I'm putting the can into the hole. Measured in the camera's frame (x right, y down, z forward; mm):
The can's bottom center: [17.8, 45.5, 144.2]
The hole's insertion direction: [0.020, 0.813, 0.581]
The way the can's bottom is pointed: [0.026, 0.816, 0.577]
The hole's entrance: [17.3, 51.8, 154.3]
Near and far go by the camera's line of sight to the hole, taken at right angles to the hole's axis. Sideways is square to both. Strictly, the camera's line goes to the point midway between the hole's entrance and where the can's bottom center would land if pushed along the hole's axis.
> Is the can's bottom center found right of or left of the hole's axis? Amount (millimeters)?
1.4 mm right
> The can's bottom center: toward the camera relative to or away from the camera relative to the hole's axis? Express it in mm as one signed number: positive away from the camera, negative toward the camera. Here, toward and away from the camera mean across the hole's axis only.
-4.3
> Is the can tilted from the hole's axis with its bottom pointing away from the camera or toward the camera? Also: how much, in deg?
0°
